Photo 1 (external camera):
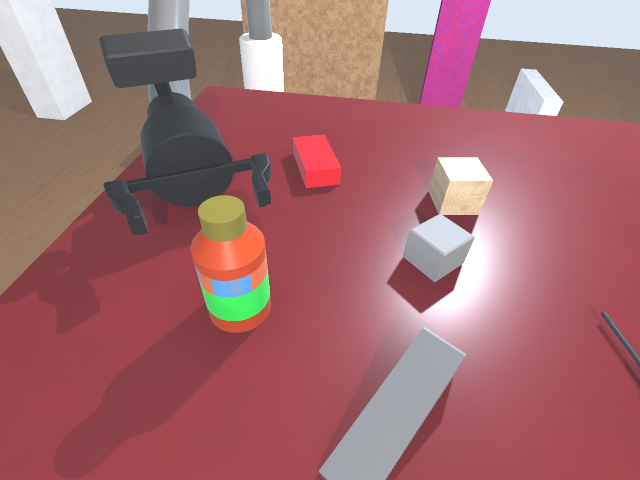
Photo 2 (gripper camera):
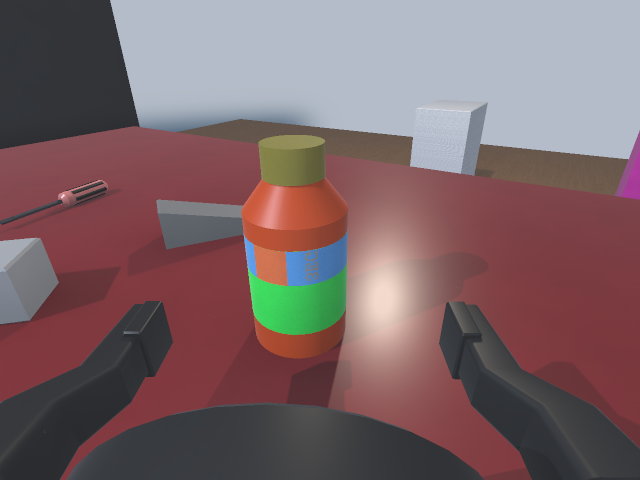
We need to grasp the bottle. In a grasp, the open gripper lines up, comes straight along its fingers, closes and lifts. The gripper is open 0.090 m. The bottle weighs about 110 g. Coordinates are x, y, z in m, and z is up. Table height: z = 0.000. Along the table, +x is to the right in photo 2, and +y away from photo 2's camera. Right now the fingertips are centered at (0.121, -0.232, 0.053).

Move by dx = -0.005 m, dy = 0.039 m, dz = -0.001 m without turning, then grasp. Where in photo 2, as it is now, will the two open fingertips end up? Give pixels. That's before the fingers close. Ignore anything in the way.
(191, 263) and (401, 263)

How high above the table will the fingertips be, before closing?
0.052 m

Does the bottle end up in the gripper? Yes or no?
No

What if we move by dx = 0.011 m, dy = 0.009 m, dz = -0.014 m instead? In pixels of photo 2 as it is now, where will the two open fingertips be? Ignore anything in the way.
(215, 334) and (459, 335)

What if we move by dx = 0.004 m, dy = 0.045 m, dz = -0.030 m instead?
(223, 310) and (412, 310)

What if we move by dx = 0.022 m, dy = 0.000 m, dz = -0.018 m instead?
(240, 361) and (497, 362)
